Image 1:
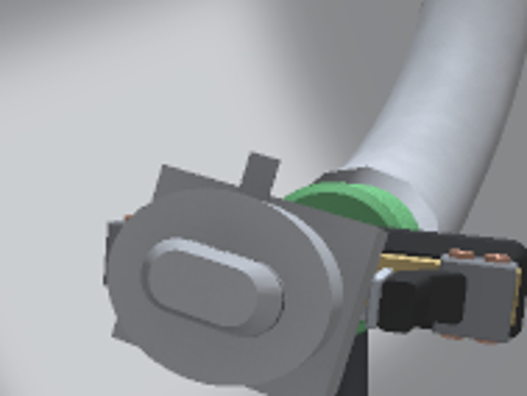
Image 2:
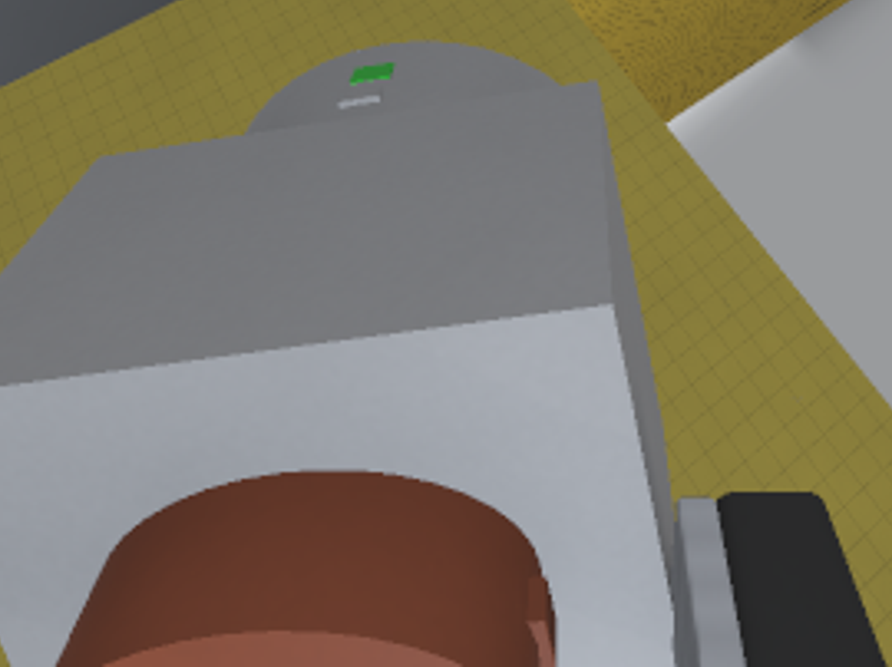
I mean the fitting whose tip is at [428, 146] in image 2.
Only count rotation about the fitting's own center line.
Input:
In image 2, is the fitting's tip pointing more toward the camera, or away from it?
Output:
Away
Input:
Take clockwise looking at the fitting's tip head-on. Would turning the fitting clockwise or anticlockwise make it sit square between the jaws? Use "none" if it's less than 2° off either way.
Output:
Anticlockwise
